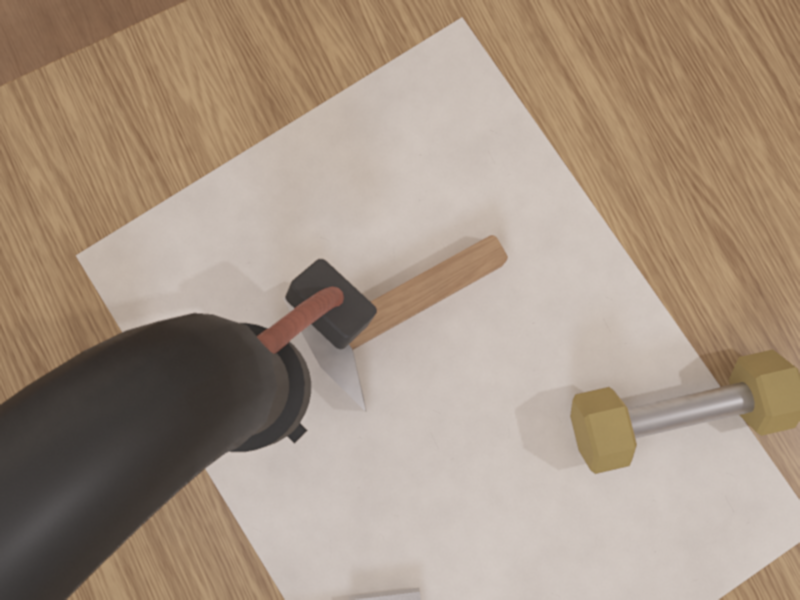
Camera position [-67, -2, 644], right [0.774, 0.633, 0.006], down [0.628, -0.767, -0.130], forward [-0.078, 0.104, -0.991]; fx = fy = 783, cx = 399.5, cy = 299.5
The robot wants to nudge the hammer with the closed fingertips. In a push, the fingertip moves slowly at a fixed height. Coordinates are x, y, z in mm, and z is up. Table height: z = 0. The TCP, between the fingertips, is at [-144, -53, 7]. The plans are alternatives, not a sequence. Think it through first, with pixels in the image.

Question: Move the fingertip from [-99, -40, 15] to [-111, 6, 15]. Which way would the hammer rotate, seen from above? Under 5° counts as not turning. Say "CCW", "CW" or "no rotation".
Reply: Center of mass: [334, 335]
Path: [334, 414] to [359, 359]
Looking along the push, its line passes 27 mm right of the center of mass.
Pushing on the right turns it counterclockwise.
Answer: CCW

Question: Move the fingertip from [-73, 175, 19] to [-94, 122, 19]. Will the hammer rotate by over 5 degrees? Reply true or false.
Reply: Center of mass: [334, 335]
Path: [527, 228] to [466, 261]
The line of the push goes through the center of mass.
That leaves almost no lever to turn it.
Answer: false
